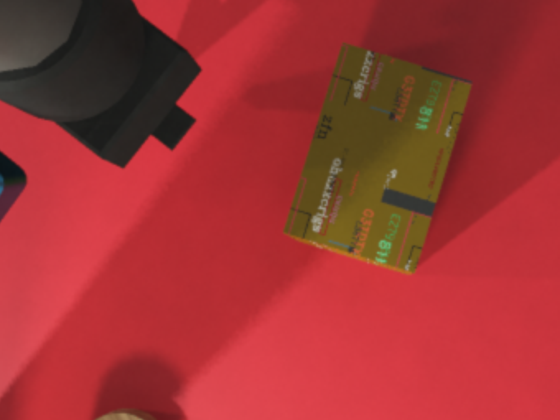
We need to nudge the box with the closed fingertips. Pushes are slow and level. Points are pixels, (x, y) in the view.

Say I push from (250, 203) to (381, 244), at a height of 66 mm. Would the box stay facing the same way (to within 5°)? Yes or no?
No
